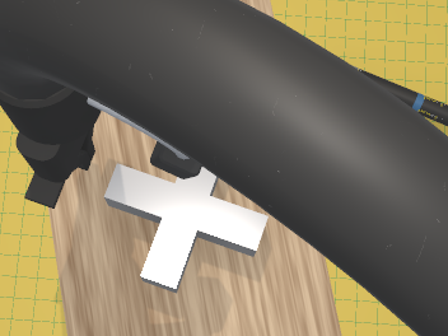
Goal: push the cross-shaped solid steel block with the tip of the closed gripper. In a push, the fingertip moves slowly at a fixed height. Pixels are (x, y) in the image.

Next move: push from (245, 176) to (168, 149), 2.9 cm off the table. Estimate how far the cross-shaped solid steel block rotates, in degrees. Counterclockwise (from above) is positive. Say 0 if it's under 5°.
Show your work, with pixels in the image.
In the image, it goes mostly left.
The center of mass is at (186, 210).
The push's line passes above the center of mass.
Pushing left, above the center of mass, turns it counterclockwise.
Answer: 37
